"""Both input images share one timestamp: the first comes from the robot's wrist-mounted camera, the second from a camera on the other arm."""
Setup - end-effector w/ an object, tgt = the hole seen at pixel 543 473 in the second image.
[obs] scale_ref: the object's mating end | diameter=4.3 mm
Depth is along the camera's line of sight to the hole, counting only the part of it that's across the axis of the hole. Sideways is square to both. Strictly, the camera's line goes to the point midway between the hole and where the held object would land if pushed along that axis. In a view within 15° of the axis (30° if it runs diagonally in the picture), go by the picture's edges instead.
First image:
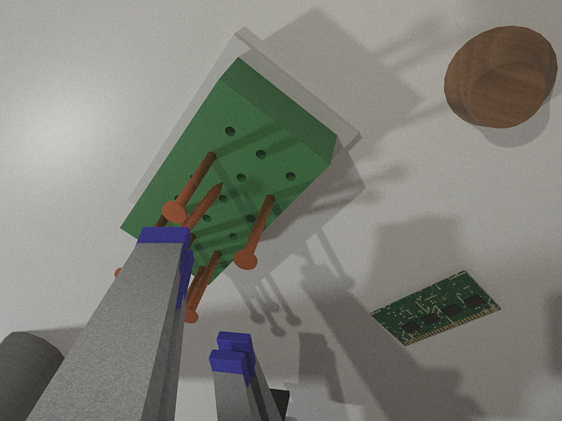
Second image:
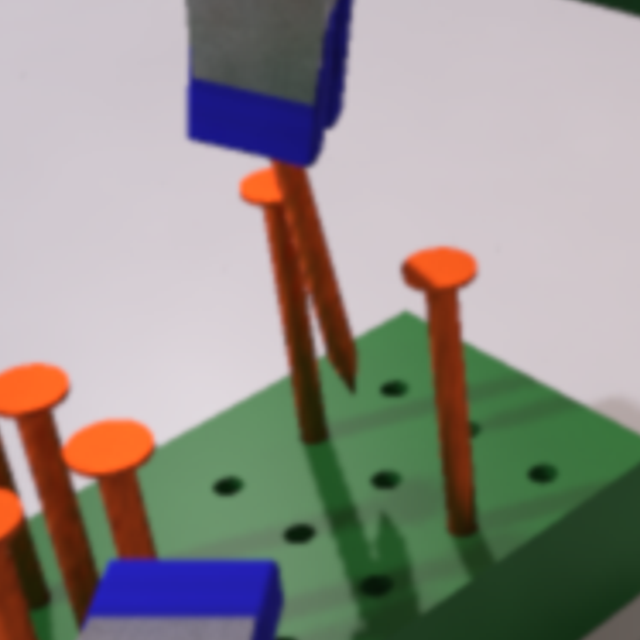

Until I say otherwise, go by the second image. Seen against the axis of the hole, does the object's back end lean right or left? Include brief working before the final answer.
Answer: Tip at (353, 393)
30 mm back along its center line: (300, 207)
If it were straight, that would be at (327, 206)
The difference has a component of 27.8 px left
At about 7.74 px/mm, that's 27.8 / 7.74 = 3.6 mm
Its back end leans asin(3.6 / 30) = 7° that way, so its tip points right
So: left
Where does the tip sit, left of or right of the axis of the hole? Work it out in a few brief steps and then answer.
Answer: Tip at (353, 393), hole at (543, 473)
Gap along the axis ≈ 11.8 mm
Pushed straight in, it lands at (362, 459)
Its miss has a component of 178.4 px left
Scale that way ≈ 6.9 px/mm
Offset = 178.4 / 6.9 = 25.9 mm
So: left
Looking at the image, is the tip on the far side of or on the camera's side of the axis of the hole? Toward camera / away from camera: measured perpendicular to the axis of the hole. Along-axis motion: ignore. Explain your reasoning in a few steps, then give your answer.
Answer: The second image: tip at (353, 393), hole at (543, 473)
The first image: tip at (222, 182), hole at (290, 176)
Let g be the gap along the axis, d the offset away from the second image's camera, and s the offset to the right in the second image
s ≈ -25.9 mm
In the second image it looks 12.7 mm out along the axis: 0.78 g + 0.62 d + 0.04 s = 12.7
In the first image it looks 11.9 mm out along the axis: 0.56 g - 0.72 d - 0.41 s = 11.9
Solving: g = 11.8 mm, d = 7.4 mm
So: far side
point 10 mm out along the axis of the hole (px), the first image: (286, 189)
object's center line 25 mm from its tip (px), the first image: (194, 216)
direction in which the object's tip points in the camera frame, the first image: [0.32, -0.57, 0.75]
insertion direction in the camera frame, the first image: [0.21, -0.59, 0.78]
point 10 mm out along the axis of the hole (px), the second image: (540, 418)
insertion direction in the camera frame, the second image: [0.01, 0.77, 0.63]
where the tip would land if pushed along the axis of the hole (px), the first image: (230, 167)
